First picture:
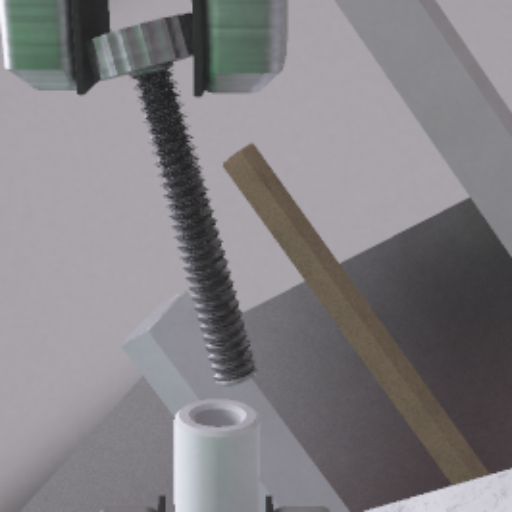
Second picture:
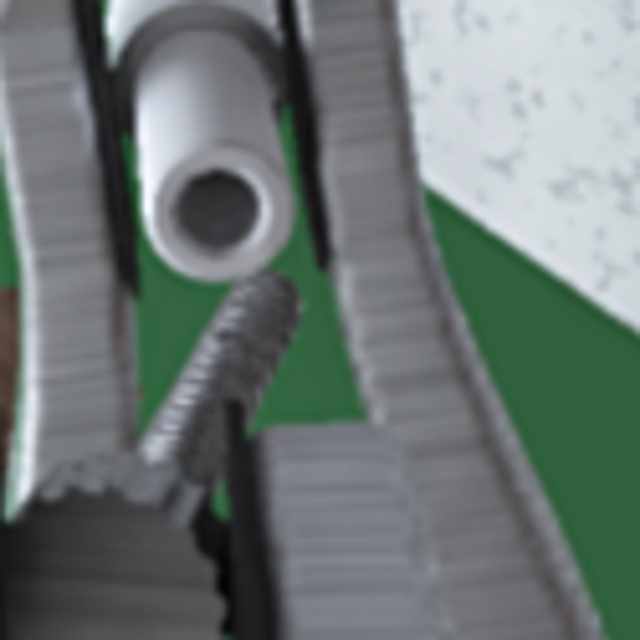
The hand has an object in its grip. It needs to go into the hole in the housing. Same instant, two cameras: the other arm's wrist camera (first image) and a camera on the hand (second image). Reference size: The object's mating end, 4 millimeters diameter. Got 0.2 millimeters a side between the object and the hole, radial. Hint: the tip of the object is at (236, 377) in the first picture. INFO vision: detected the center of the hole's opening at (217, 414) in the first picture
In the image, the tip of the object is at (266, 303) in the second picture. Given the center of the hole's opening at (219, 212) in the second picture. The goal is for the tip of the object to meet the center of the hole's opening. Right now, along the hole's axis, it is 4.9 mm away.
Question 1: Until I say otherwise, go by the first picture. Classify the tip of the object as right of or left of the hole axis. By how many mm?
Right, 1.7 mm
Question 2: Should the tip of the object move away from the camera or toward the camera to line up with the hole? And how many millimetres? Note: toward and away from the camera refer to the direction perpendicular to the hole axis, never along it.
Away, 3.3 mm
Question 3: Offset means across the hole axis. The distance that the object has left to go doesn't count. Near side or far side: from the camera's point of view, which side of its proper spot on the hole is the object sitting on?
Near side
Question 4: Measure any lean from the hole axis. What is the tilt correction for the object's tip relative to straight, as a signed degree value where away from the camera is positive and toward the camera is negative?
+3°
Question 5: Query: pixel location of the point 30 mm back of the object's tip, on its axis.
(144, 43)
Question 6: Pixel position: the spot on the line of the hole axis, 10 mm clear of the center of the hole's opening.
(218, 311)
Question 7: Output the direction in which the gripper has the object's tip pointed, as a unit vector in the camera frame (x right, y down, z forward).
[0.26, 0.95, 0.15]
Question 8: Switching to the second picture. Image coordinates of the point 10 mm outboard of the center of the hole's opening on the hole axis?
(231, 285)
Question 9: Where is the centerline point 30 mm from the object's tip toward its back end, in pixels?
(114, 586)
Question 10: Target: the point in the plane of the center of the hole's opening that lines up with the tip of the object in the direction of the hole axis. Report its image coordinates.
(259, 266)
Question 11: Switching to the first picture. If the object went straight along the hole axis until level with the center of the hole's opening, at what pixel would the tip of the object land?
(236, 430)
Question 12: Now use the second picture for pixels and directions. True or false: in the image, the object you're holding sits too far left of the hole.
False
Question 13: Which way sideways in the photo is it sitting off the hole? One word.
right
